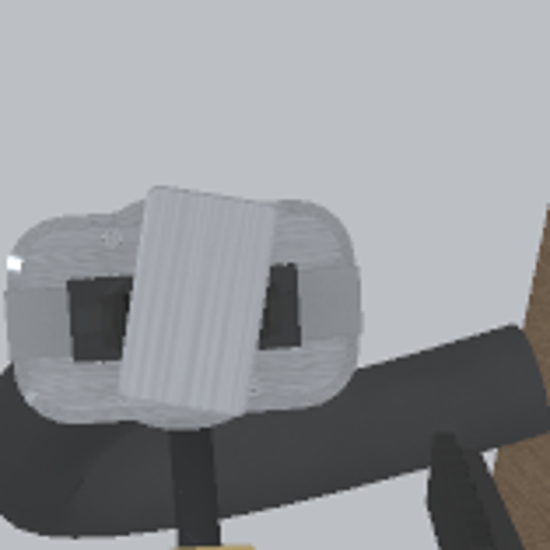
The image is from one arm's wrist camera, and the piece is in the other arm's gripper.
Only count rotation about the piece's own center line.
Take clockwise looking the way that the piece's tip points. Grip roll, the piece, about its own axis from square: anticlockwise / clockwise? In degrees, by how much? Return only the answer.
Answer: 13° anticlockwise

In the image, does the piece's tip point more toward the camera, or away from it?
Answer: toward

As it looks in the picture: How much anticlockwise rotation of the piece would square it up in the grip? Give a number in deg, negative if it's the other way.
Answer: 13
